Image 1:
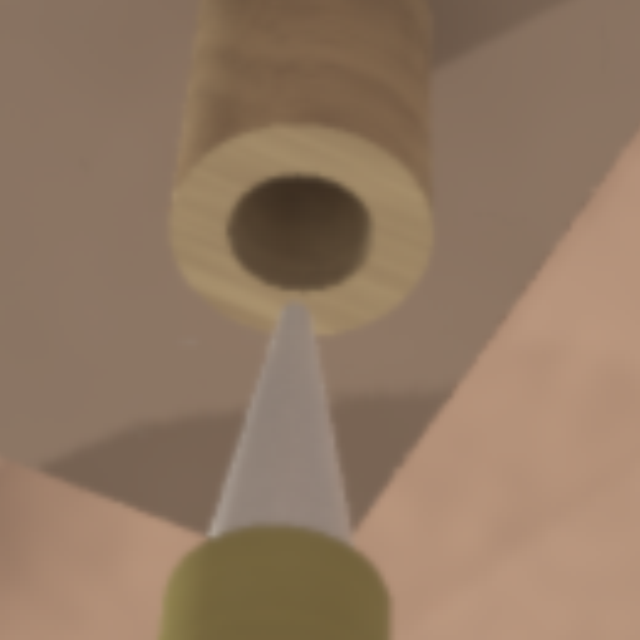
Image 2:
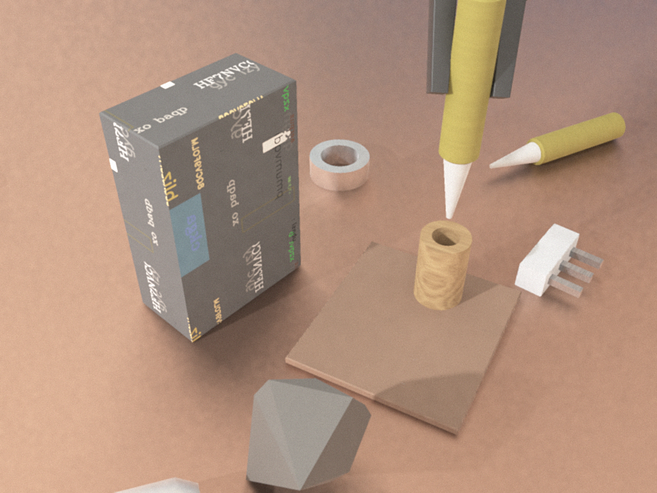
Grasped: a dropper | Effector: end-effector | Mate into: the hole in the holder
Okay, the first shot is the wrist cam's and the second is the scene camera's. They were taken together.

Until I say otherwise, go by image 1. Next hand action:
It's lined up and straight, so push it straight in.

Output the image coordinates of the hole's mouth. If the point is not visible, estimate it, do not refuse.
x=300, y=233

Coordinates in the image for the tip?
x=295, y=314

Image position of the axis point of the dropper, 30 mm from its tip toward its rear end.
x=278, y=593

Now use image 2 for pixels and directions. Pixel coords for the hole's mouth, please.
x=446, y=236

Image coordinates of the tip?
x=449, y=217

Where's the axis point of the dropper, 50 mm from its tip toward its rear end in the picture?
x=465, y=109

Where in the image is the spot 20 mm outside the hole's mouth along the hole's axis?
x=451, y=198

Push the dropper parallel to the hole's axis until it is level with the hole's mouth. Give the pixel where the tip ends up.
x=446, y=236

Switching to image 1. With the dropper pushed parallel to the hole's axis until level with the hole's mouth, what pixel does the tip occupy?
x=300, y=233
